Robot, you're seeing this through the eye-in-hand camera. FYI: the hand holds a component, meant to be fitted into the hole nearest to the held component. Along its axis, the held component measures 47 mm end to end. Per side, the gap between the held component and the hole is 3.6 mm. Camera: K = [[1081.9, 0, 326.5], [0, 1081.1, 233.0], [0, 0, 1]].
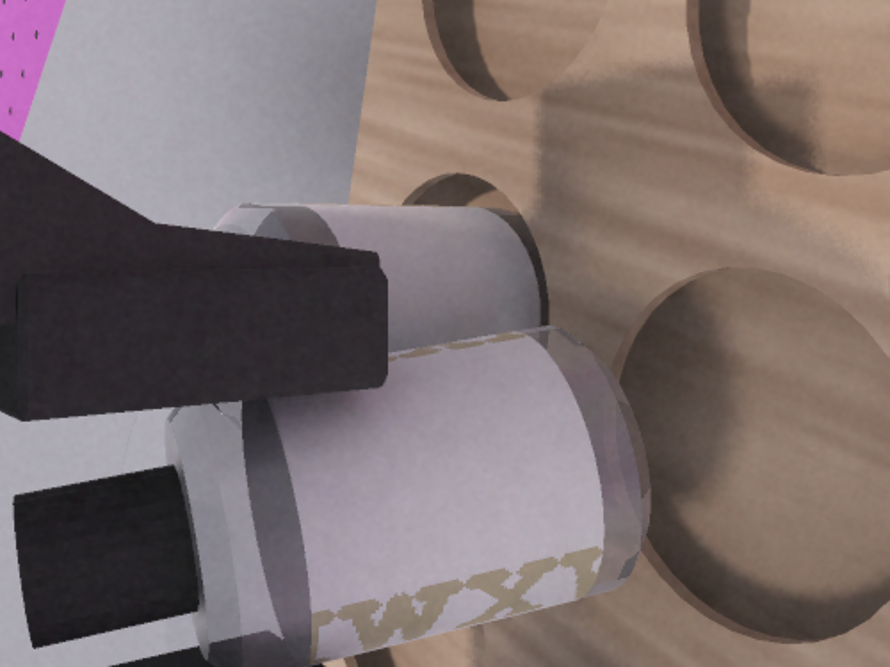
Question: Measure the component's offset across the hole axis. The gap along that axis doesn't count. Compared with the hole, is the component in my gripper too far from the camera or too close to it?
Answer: It's too far from the camera.

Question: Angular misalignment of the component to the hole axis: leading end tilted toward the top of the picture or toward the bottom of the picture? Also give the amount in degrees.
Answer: 3 deg up

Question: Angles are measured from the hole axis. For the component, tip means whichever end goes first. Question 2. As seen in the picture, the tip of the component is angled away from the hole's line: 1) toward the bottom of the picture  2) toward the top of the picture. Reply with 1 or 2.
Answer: 2

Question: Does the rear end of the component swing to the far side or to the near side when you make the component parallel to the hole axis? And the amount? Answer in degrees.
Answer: 20 deg to the near side

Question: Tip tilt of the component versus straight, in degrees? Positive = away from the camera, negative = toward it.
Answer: -20°
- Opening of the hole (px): (742, 451)
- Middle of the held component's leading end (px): (591, 451)
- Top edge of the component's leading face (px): (564, 346)
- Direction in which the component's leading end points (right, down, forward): [0.96, -0.14, 0.25]
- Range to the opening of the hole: 9.4 cm
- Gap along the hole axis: 6 mm
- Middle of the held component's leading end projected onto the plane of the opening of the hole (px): (642, 443)
